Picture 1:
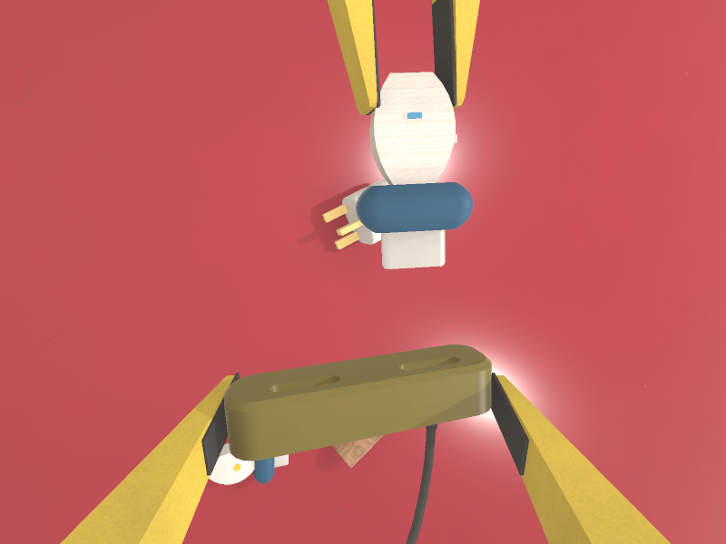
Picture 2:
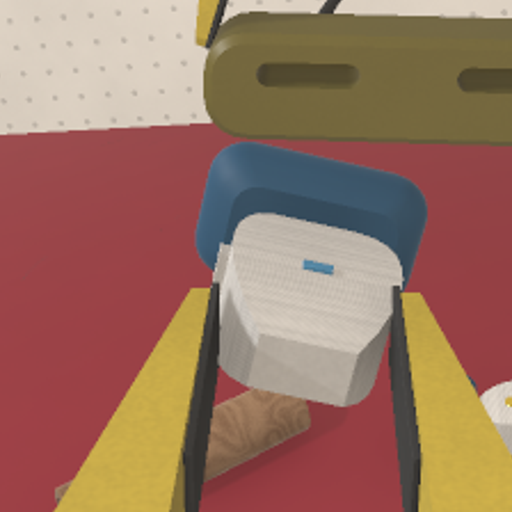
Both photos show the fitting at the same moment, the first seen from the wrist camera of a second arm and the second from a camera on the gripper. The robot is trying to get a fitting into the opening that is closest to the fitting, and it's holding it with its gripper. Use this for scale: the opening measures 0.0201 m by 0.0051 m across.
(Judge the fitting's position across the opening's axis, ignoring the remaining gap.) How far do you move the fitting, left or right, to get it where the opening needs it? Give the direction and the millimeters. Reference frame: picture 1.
4.4 mm right
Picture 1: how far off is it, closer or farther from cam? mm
farther, 5.4 mm
